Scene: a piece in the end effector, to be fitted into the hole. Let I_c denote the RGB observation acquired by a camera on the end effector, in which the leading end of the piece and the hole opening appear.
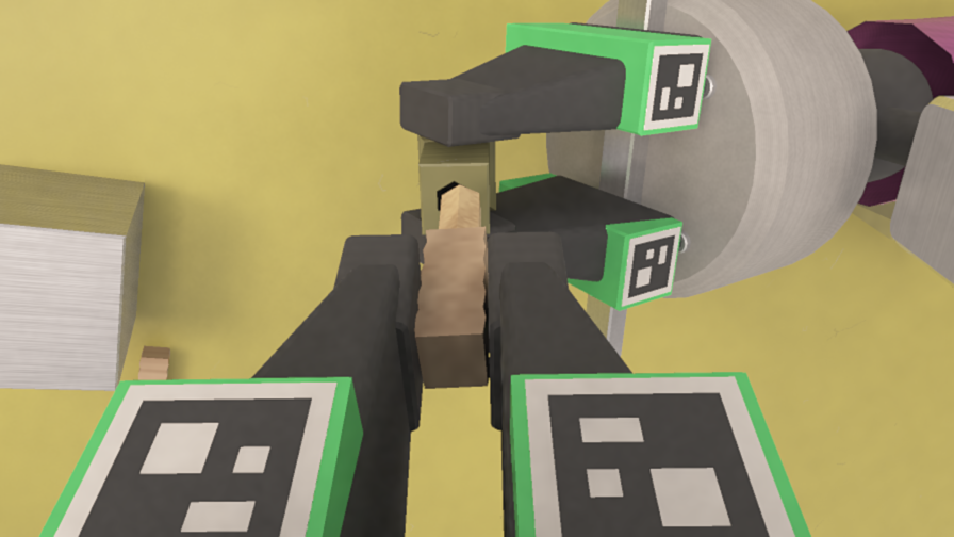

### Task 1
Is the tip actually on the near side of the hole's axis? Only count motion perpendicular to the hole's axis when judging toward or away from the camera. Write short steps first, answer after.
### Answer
Tip at [461, 202], hole at [454, 200]
Gap along the axis ≈ 12.2 mm
Pushed straight in, it lands at [463, 179]
Its miss has a component of 21.9 px to the near side
Scale that way ≈ 5.34 px/mm
Offset = 21.9 / 5.34 = 4.1 mm
=> yes
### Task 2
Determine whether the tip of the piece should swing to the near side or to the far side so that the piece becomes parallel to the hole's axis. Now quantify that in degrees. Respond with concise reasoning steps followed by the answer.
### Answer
Tip at [461, 202]
30 mm back along its center line: [454, 326]
If it were straight, that would be at [455, 285]
The difference has a component of 43.0 px to the far side
At about 7.13 px/mm, that's 43.0 / 7.13 = 6.0 mm
Its tail end leans asin(6.0 / 30) = 12° that way, so its tip points to the near side
=> 12° to the far side
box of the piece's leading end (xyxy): [442, 184, 480, 219]
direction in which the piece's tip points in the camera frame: [0.01, -0.60, 0.80]
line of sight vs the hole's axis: 20°
